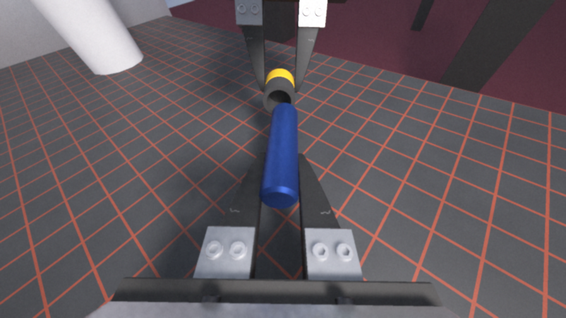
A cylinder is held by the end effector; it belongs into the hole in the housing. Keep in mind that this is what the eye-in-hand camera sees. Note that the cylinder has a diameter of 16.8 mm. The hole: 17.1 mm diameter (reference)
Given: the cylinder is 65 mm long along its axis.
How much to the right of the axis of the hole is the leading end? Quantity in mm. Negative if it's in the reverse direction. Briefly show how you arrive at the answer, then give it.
Leading end at (284, 113), hole at (279, 101)
Gap along the axis ≈ 11.7 mm
Pushed straight in, it lands at (285, 103)
Its miss has a component of 6.1 px right
Scale that way ≈ 1.44 px/mm
Offset = 6.1 / 1.44 = 4.2 mm
So: 4.2

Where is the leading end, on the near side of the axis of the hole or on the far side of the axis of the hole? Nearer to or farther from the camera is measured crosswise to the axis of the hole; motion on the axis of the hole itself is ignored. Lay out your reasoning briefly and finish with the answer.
Leading end at (284, 113), hole at (279, 101)
Gap along the axis ≈ 11.7 mm
Pushed straight in, it lands at (285, 103)
Its miss has a component of 1.9 px to the far side
Scale that way ≈ 1.3 px/mm
Offset = 1.9 / 1.3 = 1.5 mm
So: far side
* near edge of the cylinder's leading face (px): (285, 103)
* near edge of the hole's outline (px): (279, 89)
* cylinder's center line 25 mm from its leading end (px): (283, 138)
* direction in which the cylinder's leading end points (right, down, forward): [0.05, -0.73, 0.68]
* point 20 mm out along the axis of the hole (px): (278, 118)
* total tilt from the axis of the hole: 2°
